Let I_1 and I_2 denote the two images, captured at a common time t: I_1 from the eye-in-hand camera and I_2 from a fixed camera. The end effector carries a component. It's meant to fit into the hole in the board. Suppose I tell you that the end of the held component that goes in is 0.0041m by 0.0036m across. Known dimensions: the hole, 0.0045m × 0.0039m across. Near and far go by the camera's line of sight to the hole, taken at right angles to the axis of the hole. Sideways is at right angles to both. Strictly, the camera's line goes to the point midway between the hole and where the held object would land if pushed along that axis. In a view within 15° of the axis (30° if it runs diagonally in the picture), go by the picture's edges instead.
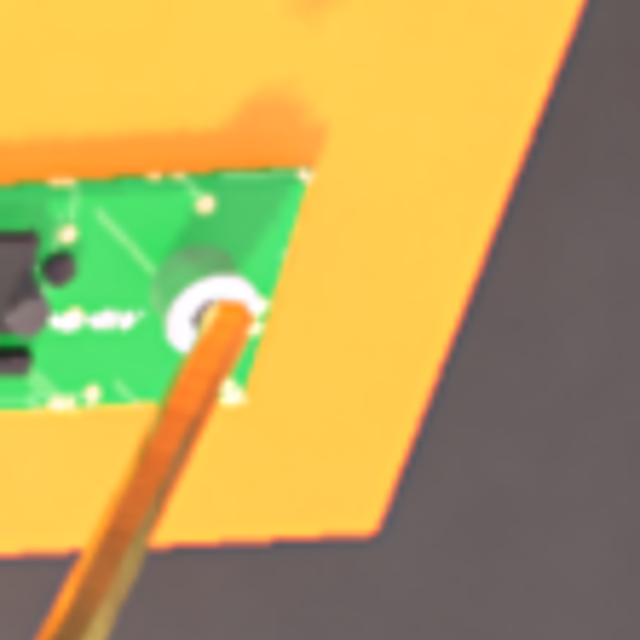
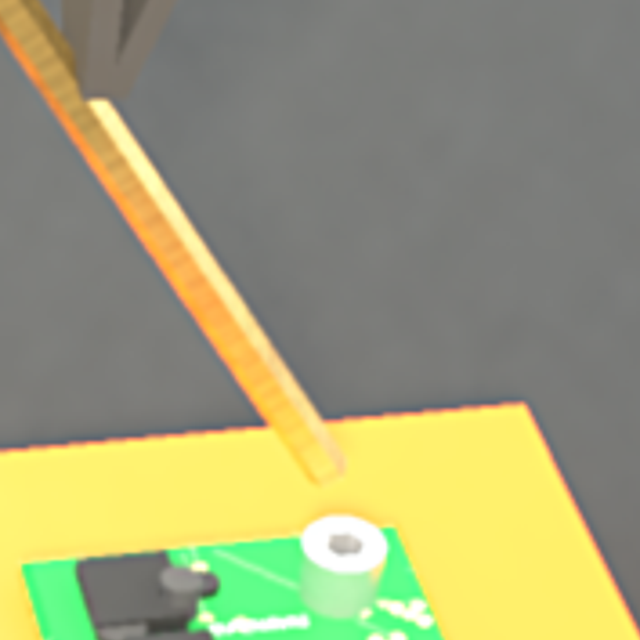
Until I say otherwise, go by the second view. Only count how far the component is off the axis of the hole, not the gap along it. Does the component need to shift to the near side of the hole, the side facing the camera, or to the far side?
near
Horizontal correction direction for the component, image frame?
right
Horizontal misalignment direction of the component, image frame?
left
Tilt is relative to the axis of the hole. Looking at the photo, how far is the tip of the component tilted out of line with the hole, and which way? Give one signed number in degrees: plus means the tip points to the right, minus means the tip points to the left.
29°
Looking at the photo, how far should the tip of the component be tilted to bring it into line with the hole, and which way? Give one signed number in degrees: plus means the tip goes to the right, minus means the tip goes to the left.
-29°
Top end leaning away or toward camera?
toward
